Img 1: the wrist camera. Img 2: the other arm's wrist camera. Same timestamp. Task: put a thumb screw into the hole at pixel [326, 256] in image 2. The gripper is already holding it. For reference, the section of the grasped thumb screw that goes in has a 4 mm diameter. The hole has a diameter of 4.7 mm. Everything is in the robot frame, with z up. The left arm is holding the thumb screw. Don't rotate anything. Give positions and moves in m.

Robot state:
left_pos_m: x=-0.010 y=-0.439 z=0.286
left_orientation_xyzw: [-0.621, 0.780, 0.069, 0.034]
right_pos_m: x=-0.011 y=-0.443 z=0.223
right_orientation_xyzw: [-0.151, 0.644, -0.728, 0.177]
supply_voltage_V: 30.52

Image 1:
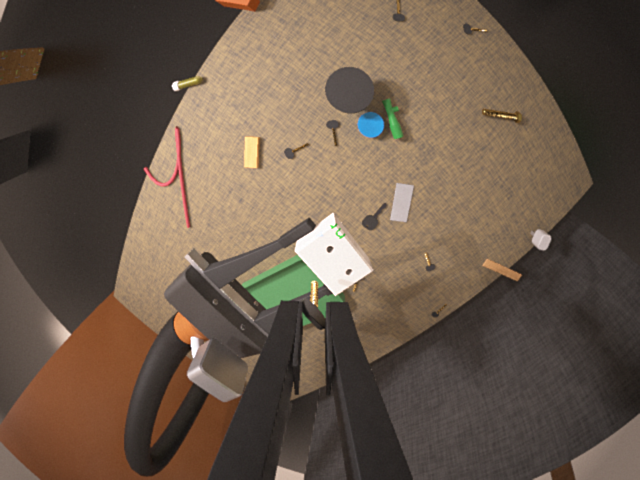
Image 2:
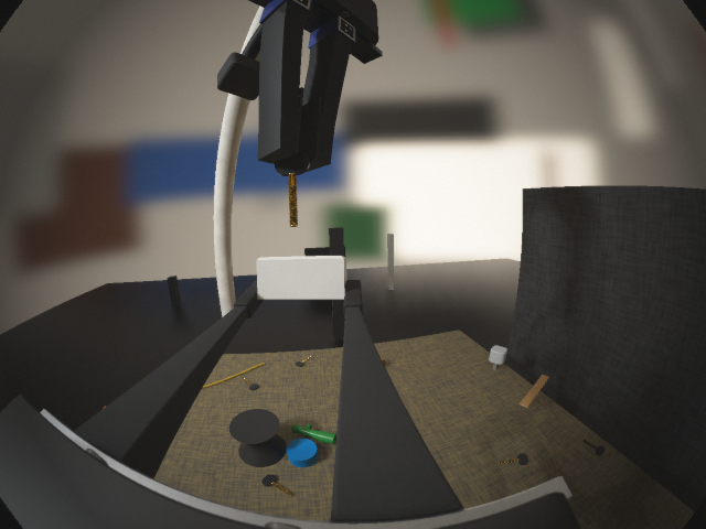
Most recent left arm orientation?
[-0.621, 0.780, 0.069, 0.034]
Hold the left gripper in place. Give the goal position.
x=-0.010 y=-0.439 z=0.286
